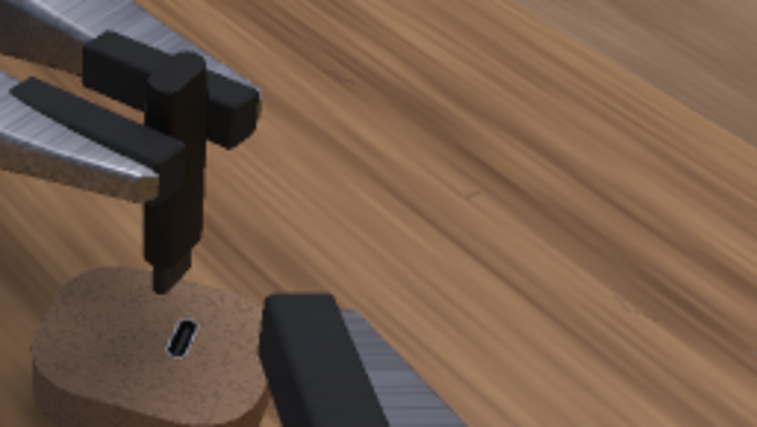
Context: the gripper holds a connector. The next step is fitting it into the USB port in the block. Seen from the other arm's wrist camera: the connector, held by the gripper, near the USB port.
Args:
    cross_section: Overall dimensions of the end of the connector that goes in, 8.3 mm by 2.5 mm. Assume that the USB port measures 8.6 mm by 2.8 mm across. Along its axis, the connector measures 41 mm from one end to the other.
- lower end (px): (171, 278)
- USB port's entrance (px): (182, 338)
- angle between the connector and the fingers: 93°
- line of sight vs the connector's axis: 42°
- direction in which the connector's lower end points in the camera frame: [0.06, 0.70, 0.71]
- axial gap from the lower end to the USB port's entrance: 12 mm
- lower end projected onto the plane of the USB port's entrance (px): (168, 333)

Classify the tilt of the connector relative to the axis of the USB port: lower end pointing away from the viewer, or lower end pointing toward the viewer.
away

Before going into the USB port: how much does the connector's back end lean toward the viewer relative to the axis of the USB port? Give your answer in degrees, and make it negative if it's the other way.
7

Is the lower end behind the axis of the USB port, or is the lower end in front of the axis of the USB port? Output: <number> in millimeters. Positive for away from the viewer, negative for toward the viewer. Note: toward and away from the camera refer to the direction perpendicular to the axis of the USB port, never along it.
1

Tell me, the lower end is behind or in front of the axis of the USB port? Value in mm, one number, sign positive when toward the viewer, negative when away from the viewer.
-1

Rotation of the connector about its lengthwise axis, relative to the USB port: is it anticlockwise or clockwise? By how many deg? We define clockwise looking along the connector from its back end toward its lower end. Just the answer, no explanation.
clockwise, 18°

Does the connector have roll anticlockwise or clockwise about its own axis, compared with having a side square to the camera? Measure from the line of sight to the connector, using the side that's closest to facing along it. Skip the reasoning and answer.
clockwise

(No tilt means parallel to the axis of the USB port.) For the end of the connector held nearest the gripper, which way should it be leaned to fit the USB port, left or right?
right

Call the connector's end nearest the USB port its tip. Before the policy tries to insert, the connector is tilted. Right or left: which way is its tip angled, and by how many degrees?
Right, 2 degrees

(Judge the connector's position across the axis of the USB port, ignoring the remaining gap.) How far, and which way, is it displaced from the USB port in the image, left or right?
2 mm left

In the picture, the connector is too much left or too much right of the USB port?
Too much left
